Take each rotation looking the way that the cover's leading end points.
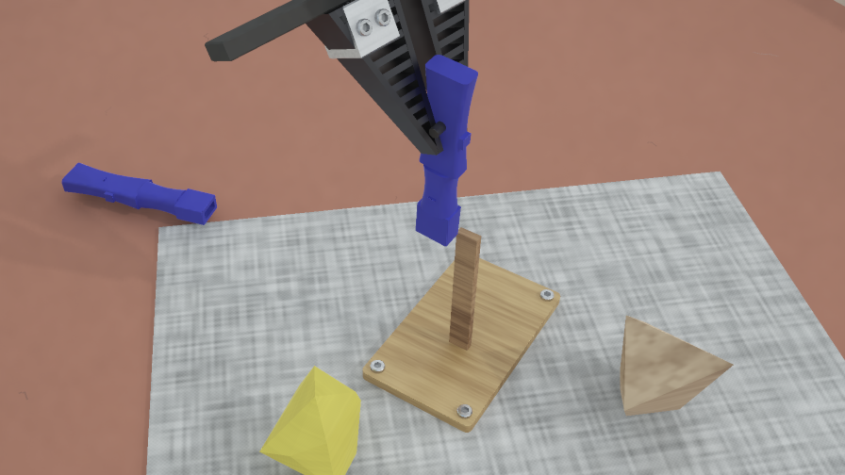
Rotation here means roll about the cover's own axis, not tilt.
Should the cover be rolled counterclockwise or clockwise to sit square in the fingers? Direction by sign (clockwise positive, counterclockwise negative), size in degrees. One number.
10
